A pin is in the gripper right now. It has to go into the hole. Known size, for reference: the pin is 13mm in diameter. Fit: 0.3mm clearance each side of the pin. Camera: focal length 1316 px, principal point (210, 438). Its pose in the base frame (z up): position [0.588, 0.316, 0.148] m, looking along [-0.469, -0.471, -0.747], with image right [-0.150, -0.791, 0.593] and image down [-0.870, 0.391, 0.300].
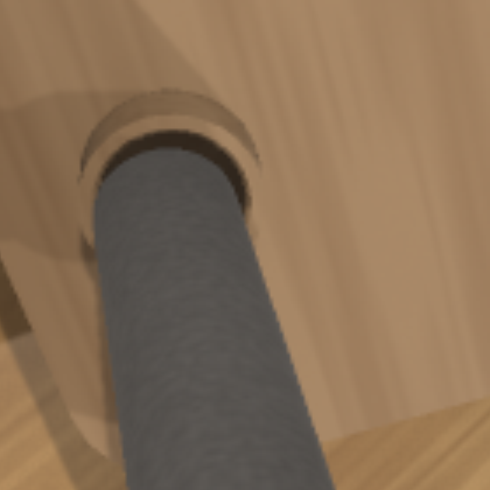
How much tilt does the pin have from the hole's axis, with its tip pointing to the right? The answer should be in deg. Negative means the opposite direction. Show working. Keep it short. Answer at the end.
Tip at (163, 208)
30 mm back along its center line: (206, 394)
If it were straight, that would be at (169, 384)
The difference has a component of 36.9 px to the right
At about 14.05 px/mm, that's 36.9 / 14.05 = 2.6 mm
Its rear end leans asin(2.6 / 30) = 5° that way, so its tip points to the left
Answer: -5
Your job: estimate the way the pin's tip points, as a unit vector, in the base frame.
[0.15, -0.50, -0.85]
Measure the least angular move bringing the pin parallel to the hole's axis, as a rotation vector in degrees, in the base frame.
[-5, 2, -2]
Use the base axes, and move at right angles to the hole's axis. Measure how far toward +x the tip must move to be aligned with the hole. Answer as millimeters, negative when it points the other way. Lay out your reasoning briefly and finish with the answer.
Move to the right ≈ 0.8 mm, along [-0.13, -0.82, 0.56]
Move away from the viewer ≈ 0.5 mm, along [-0.99, 0.04, -0.16]
x: 0.8 × -0.13 + 0.5 × -0.99 = -0.6 mm
Answer: -0.6
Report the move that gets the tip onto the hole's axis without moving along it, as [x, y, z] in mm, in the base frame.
[-0.6, -0.6, 0.3]
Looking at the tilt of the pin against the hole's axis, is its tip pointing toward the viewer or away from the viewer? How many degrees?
2° toward
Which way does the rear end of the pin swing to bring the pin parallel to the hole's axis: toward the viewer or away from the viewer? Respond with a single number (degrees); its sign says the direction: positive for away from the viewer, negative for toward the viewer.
-2
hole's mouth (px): (171, 205)
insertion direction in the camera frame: [-0.04, -0.56, 0.83]
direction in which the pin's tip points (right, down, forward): [-0.13, -0.58, 0.80]
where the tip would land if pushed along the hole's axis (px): (163, 200)
